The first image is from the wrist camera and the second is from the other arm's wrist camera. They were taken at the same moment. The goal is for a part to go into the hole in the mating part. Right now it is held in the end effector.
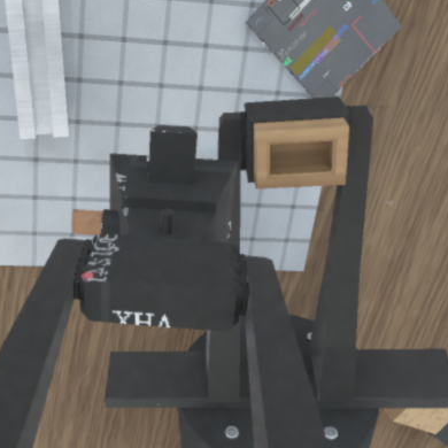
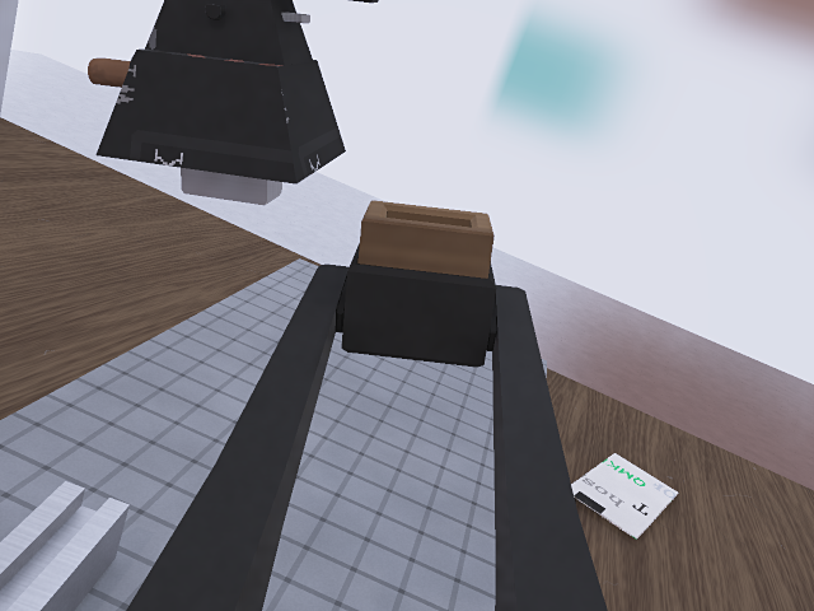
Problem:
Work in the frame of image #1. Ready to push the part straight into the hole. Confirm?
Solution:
No. Roll the part 7° counterclockwise, as seen from its rear end. Move the part 32.7 mm right and 5.1 mm to the near side. Then push it straight in.

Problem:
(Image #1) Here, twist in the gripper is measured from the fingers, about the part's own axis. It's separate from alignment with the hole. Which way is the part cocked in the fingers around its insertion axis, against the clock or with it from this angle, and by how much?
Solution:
Against the clock, 2°
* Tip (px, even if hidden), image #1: (171, 197)
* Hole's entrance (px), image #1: (301, 159)
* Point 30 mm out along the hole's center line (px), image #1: (320, 208)
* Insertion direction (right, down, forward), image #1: [0.10, -0.48, 0.87]
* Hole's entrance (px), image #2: (429, 215)
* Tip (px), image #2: (232, 194)
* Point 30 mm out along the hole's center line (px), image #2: (451, 30)
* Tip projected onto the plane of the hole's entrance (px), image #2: (232, 204)
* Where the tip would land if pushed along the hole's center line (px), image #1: (172, 195)

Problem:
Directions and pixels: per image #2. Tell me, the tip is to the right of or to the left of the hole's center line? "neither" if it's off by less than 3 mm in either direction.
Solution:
Left

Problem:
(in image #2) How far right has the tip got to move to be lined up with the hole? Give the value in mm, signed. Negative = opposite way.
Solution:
32.9
